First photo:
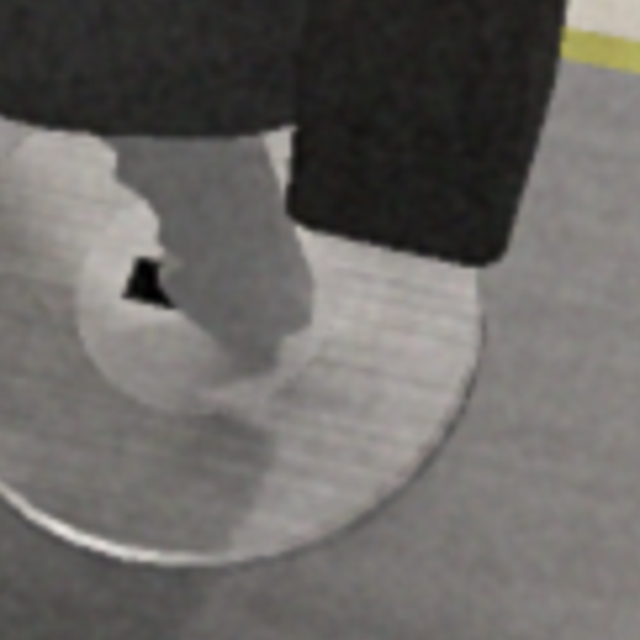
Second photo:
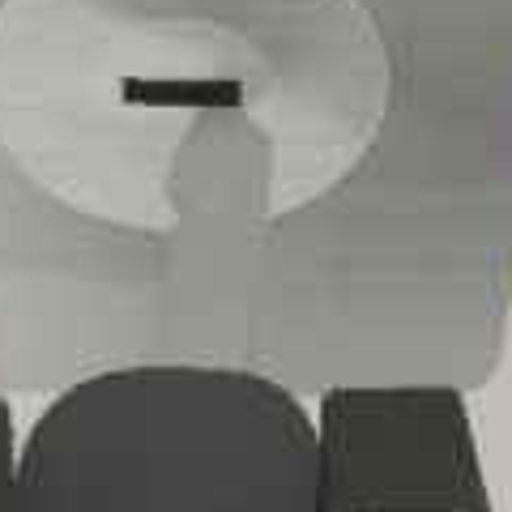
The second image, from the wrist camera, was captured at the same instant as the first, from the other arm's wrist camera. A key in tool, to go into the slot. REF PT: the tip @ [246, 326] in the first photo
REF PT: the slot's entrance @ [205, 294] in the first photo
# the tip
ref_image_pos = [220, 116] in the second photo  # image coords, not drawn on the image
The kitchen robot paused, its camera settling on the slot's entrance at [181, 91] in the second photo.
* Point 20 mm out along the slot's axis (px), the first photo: [176, 92]
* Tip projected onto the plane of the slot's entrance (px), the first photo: [247, 332]
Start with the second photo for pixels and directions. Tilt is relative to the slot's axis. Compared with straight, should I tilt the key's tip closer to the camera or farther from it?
Farther from the camera.
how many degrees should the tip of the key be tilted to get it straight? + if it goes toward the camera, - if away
-5°
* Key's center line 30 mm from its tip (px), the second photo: [175, 450]
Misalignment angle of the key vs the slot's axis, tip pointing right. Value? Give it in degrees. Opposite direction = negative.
5
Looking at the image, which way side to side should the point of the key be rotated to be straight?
Left
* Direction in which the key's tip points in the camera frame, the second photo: [0.10, -0.82, 0.56]
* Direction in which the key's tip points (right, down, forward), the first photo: [0.15, 0.64, 0.76]
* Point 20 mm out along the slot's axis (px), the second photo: [176, 290]
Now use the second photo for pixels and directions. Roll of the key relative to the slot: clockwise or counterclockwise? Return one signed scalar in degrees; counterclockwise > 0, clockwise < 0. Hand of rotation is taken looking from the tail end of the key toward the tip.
8
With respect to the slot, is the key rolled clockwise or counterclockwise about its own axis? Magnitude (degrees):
Counterclockwise, 8°
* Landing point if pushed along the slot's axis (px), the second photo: [220, 109]
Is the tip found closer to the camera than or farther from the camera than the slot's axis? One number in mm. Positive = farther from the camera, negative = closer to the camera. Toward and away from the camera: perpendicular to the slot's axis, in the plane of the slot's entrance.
1.7
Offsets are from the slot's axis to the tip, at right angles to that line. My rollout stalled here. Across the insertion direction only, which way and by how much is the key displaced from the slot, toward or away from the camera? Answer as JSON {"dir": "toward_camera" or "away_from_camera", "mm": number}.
{"dir": "away_from_camera", "mm": 1.7}
